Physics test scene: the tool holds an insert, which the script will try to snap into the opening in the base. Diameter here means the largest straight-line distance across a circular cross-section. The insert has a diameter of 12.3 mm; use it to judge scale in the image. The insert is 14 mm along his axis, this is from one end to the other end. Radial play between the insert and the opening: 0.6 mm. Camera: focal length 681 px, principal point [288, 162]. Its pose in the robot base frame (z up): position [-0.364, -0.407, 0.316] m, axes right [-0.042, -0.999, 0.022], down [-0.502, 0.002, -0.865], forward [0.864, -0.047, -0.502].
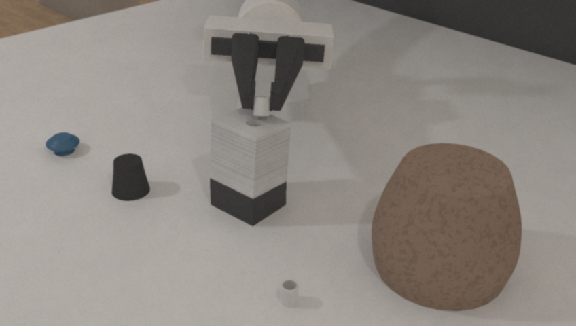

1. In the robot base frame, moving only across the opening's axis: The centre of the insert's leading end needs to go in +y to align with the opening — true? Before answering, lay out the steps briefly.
Move right ≈ -5.1 mm, along [-0.03, -1.00, -0.05]
Move away from the camera ≈ -5.2 mm, along [1.00, -0.03, -0.06]
y: -5.1 × -1.0 + -5.2 × -0.03 = 5.3 mm
Answer: yes
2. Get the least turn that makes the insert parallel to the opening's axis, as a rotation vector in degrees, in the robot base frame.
[0, -16, -1]
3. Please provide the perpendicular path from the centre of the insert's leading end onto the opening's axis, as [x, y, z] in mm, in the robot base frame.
[-5.1, 5.2, 0.5]
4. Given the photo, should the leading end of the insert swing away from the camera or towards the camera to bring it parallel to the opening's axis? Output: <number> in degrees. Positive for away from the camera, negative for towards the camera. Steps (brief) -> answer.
Leading end at [261, 115]
10 mm back along its center line: [261, 102]
If it were straight, that would be at [262, 103]
The difference has a component of 1.3 px away from the camera
At about 0.48 px/mm, that's 1.3 / 0.48 = 2.7 mm
Its back end leans asin(2.7 / 10) = 16° that way, so its leading end points towards the camera
Answer: 16
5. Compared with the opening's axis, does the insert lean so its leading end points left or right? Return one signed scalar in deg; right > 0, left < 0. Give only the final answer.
1
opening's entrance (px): [254, 123]
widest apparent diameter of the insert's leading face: 16 px
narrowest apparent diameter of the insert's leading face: 2 px
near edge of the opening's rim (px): [254, 126]
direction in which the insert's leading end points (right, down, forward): [-0.05, 0.98, 0.19]
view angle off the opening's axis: 66°
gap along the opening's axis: 4.7 mm
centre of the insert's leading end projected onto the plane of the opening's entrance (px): [261, 120]
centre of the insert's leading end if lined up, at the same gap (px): [254, 117]
